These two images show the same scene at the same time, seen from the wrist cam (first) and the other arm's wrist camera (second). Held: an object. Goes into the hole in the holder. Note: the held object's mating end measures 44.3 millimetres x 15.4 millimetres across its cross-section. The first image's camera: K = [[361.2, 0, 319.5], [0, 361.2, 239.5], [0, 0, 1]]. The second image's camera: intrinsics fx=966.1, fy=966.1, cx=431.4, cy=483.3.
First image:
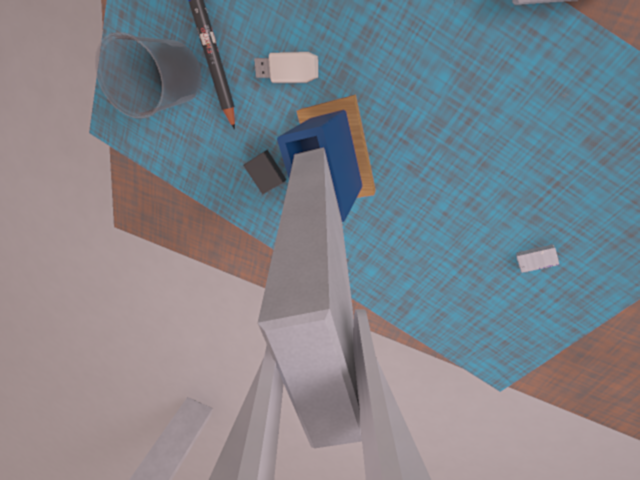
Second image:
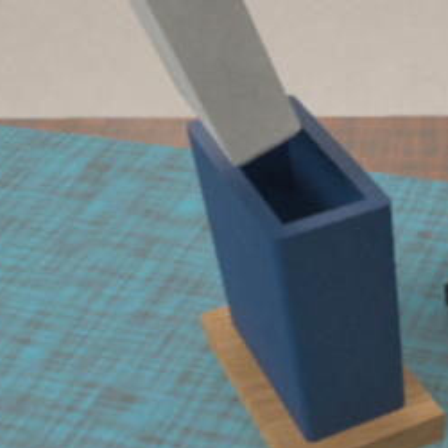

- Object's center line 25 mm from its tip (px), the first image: x=319, y=208
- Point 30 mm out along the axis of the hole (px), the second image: x=261, y=23
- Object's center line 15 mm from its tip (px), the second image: x=204, y=47
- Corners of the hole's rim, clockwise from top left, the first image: x=285, y=142, x=316, y=135, x=337, y=216, x=308, y=220
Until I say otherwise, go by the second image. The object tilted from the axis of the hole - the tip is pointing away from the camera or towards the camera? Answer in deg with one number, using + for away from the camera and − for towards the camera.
0
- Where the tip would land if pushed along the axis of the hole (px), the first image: x=325, y=182
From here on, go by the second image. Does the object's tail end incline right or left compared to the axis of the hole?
Left
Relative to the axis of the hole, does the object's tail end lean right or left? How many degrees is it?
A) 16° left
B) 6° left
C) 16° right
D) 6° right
A
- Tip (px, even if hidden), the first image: x=319, y=189
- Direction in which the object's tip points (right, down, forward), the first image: [0.00, -0.48, 0.88]
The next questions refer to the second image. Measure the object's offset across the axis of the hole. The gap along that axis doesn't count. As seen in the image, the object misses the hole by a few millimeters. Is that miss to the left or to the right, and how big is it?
To the left, 7.9 mm
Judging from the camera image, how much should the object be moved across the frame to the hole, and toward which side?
7.9 mm toward the right
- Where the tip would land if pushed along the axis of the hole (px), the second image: x=247, y=164
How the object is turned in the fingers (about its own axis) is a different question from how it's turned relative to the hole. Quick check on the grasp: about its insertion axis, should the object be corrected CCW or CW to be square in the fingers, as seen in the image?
CW
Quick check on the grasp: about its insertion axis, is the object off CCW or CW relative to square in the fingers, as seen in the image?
CCW
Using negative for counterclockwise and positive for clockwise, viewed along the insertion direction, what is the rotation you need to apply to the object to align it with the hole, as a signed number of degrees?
-2°
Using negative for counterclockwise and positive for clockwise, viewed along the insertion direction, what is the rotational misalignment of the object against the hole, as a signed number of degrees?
+2°
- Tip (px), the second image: x=237, y=112
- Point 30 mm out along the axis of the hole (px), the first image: x=295, y=199
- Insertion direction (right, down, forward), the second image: [0.03, 0.67, 0.75]
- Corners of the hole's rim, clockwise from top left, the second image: x=206, y=125, x=282, y=104, x=367, y=198, x=283, y=225
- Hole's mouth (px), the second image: x=282, y=160
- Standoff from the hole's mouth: 12.1 mm
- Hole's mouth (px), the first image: x=312, y=180
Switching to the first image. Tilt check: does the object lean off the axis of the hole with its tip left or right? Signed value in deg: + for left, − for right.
16
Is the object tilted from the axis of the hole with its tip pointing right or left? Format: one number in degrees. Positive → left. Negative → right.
16
